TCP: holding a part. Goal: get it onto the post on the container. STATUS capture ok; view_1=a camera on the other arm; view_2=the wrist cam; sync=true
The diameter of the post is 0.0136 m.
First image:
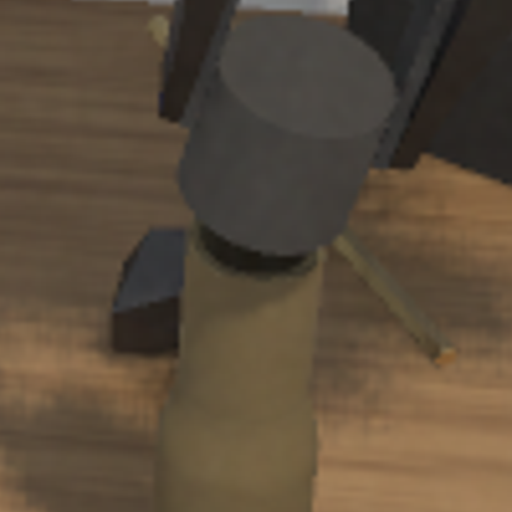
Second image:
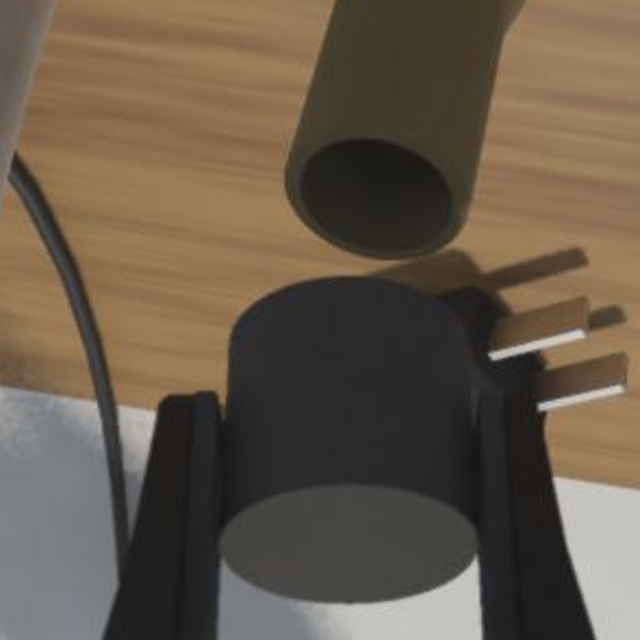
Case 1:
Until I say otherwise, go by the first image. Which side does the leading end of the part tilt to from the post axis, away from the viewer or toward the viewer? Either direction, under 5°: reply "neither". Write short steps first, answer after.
Leading end at (261, 193)
10 mm back along its center line: (289, 121)
If it were straight, that would be at (269, 113)
The difference has a component of 3.6 px toward the viewer
At about 6.46 px/mm, that's 3.6 / 6.46 = 0.6 mm
Its rear end leans asin(0.6 / 10) = 3° that way, so its leading end points away from the viewer
Answer: neither
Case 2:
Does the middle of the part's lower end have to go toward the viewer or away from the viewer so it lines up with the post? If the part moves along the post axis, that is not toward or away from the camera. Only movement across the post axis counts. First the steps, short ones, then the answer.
The first image: leading end at (261, 193), post at (256, 237)
The second image: leading end at (348, 346), post at (376, 197)
Let g be the gap along the axis, d the offset away from the first image's camera, and s the offset to the right in the first image
s ≈ 0.2 mm
In the first image it looks 4.3 mm out along the axis: 0.76 g + 0.65 d = 4.3
In the second image it looks 10.6 mm out along the axis: 0.72 g - 0.69 d - 0.07 s = 10.6
Solving: g = 9.9 mm, d = -5.0 mm
Answer: away
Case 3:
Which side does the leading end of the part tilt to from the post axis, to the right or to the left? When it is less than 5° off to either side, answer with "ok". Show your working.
Leading end at (261, 193)
10 mm back along its center line: (289, 121)
If it were straight, that would be at (269, 113)
The difference has a component of 20.7 px to the right
At about 10.77 px/mm, that's 20.7 / 10.77 = 1.9 mm
Its rear end leans asin(1.9 / 10) = 11° that way, so its leading end points to the left
Answer: left
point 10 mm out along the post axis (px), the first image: (263, 161)
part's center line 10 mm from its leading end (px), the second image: (349, 468)
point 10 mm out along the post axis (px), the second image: (350, 301)
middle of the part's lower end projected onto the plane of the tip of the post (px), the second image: (373, 244)
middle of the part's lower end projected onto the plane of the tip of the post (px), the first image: (254, 269)
